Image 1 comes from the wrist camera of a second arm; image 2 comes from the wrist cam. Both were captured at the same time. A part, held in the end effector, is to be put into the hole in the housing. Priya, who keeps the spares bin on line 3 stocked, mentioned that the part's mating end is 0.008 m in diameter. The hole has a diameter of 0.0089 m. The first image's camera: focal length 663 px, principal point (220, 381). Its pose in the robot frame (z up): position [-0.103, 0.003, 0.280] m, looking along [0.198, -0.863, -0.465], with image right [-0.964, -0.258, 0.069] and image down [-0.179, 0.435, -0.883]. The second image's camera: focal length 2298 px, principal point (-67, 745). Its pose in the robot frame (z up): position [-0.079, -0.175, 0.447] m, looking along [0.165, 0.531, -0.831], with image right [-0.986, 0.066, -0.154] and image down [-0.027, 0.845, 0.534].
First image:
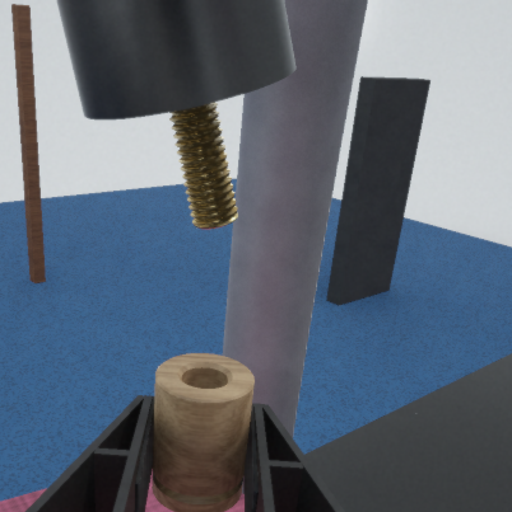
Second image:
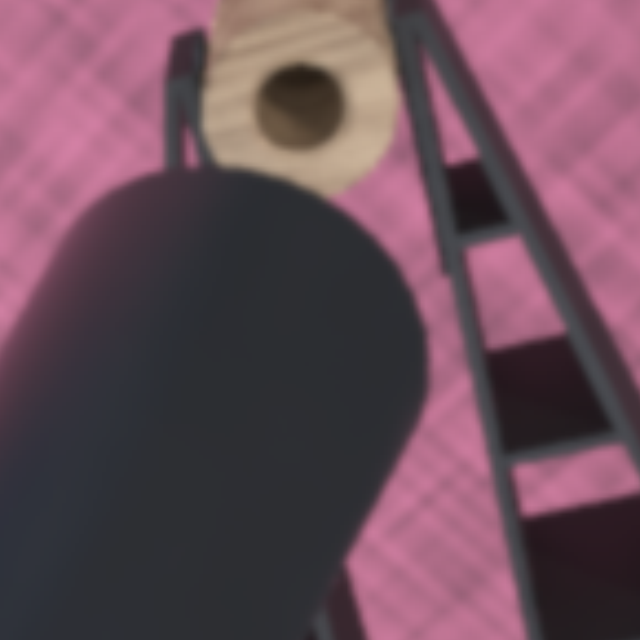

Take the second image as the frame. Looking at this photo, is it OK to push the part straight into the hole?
Not yet. Swing the part's back end 14.2° right and 7.0° toward the camera, pivoting on its tip. Then guide it straight in.

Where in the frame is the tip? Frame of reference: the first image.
(216, 220)

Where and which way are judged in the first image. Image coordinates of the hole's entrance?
(205, 374)

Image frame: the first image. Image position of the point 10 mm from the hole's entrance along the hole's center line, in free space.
(208, 327)

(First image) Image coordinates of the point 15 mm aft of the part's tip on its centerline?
(197, 129)

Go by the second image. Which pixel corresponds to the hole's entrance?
(299, 110)

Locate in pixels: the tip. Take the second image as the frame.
(296, 227)

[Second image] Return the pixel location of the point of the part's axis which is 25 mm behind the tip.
(215, 376)

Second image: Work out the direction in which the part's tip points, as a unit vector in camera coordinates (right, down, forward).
[0.37, -0.63, 0.68]

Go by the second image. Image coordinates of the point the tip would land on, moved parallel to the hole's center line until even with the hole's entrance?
(299, 113)

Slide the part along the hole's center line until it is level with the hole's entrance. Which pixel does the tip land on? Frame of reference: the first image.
(204, 375)
